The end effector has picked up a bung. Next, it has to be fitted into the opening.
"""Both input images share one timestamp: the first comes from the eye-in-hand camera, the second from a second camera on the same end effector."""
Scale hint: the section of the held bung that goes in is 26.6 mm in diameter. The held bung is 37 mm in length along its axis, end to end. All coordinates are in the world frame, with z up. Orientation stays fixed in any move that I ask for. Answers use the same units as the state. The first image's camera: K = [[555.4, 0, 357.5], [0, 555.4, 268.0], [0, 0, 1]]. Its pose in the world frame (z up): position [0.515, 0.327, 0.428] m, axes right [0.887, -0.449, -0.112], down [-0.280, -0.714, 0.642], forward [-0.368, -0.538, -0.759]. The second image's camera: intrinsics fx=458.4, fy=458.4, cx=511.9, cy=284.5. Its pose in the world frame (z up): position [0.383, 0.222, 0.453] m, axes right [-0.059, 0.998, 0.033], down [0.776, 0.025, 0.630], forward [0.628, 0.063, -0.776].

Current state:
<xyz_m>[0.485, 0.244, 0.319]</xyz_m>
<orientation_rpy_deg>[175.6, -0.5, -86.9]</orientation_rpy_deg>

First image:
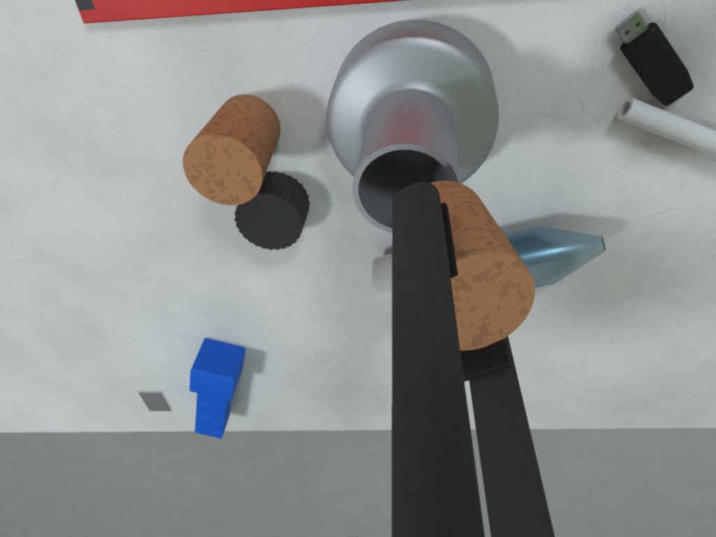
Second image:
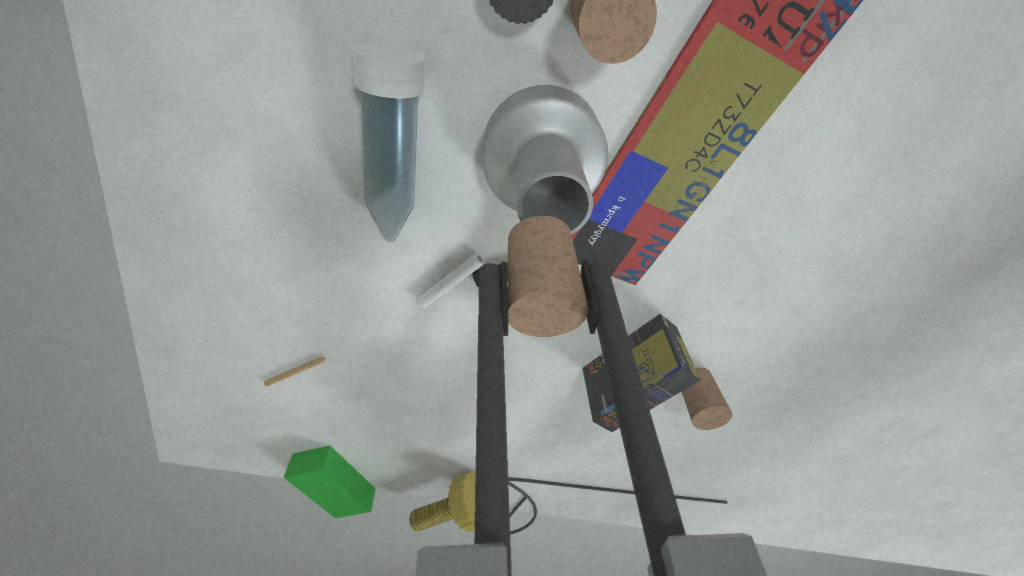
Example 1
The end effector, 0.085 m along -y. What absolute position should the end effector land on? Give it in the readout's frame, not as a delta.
[0.485, 0.159, 0.319]
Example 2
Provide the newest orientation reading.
[175.6, -0.5, -86.9]
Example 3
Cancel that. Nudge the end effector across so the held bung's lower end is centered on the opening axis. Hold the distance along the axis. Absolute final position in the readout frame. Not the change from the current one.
[0.477, 0.250, 0.319]
